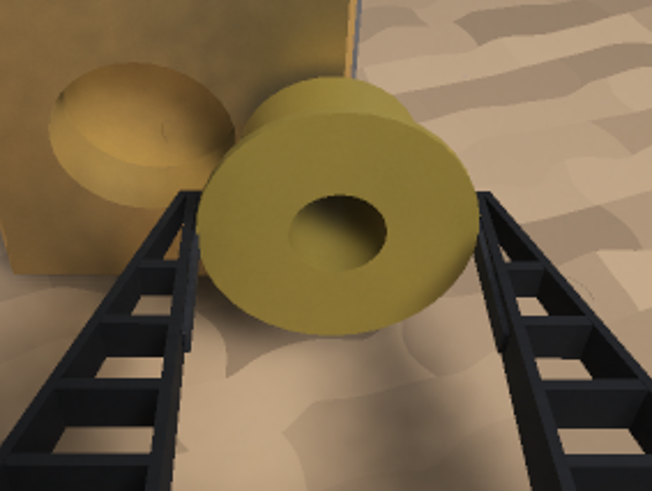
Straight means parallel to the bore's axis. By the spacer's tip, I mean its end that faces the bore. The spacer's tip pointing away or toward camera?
away

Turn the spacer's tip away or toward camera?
toward

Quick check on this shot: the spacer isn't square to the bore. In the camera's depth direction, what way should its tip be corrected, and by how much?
Toward the camera, 6°

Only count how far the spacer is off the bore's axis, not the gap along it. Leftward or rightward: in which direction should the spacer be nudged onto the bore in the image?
Leftward

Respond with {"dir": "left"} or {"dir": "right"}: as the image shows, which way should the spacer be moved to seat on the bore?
{"dir": "left"}
